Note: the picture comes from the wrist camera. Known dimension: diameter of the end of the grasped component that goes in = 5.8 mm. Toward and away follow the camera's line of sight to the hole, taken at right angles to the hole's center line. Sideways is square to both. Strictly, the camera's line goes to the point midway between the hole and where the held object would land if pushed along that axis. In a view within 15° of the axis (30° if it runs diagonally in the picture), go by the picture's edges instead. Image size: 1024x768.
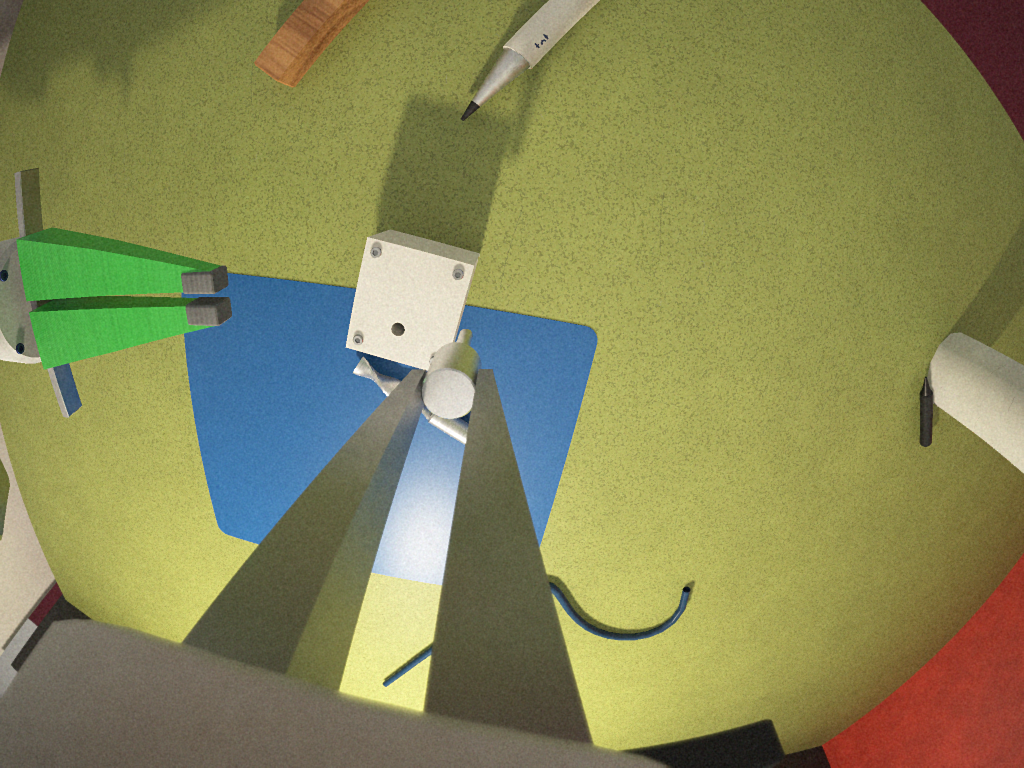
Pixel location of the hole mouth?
(397, 329)
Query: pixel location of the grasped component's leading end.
(466, 335)
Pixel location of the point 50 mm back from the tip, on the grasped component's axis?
(450, 386)
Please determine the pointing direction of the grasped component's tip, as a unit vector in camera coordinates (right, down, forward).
[0.01, -0.40, 0.91]
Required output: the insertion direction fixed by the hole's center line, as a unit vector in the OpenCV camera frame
[0.00, -0.39, 0.92]
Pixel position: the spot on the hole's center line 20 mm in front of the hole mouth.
(386, 344)
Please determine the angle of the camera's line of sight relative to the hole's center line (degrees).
22 degrees
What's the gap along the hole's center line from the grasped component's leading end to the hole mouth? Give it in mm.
7.6 mm
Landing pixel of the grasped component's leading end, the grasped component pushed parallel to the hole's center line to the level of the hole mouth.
(467, 329)
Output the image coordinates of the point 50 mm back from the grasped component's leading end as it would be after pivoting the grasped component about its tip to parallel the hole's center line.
(452, 383)
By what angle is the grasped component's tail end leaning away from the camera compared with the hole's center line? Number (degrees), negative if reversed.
1
